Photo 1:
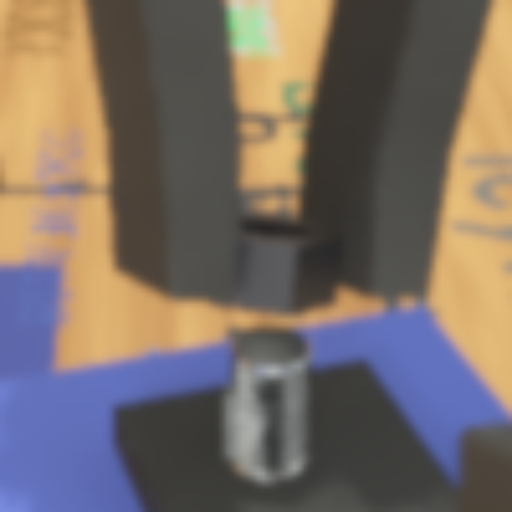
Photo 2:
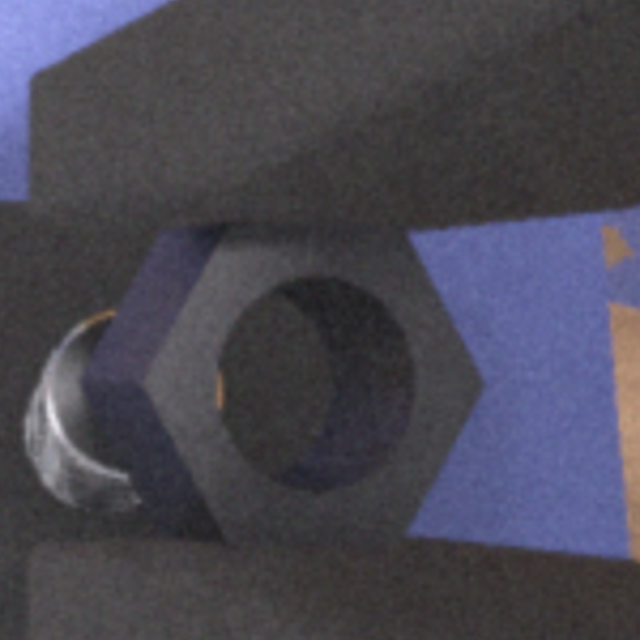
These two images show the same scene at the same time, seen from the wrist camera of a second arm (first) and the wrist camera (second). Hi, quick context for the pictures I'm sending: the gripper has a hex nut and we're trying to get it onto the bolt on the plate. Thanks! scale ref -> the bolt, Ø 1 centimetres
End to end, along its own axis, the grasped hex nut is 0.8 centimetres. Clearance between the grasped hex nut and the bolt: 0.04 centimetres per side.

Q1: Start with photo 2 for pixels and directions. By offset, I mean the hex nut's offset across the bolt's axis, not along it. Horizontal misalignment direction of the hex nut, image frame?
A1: right
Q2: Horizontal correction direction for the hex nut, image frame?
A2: left
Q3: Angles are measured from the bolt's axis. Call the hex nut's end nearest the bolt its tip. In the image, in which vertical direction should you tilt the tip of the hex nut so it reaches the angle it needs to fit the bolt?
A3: Down
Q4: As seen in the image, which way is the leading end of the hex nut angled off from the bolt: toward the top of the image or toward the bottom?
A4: top
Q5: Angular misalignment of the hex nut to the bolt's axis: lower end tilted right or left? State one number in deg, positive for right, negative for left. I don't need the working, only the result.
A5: -17
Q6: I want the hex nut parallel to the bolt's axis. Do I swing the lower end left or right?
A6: Right
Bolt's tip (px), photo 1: [271, 346]
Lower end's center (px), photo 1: [260, 296]
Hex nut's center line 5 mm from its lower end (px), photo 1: [264, 256]
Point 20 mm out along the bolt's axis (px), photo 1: [278, 200]
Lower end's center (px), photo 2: [238, 383]
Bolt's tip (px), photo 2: [134, 392]
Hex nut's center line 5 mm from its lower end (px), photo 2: [283, 383]
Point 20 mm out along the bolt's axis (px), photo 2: [183, 321]
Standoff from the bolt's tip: 3.7 mm
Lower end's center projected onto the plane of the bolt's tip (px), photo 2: [227, 395]
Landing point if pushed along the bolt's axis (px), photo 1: [259, 322]
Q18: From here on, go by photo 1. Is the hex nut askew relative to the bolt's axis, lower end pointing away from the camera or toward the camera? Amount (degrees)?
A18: 20° toward
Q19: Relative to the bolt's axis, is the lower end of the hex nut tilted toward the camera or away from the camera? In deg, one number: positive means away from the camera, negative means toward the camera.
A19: -20
